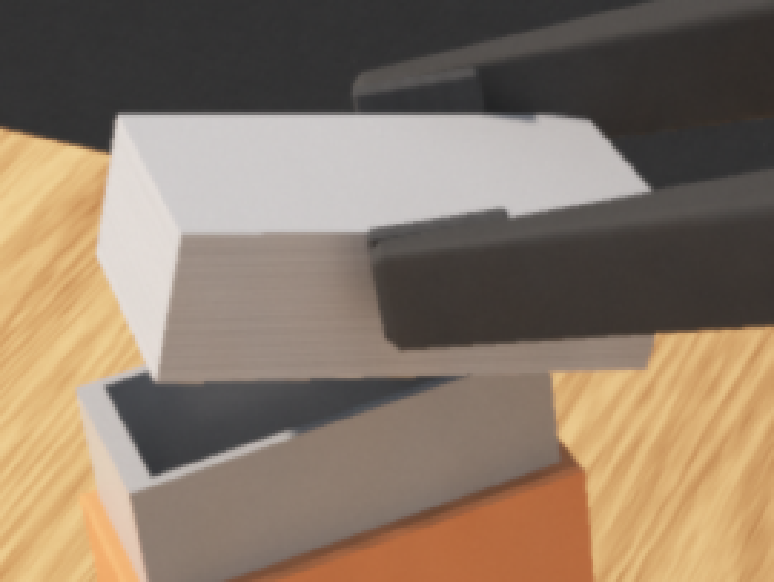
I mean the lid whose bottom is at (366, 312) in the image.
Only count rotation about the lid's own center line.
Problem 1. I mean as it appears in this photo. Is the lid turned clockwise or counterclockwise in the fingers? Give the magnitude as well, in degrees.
Counterclockwise, 17°
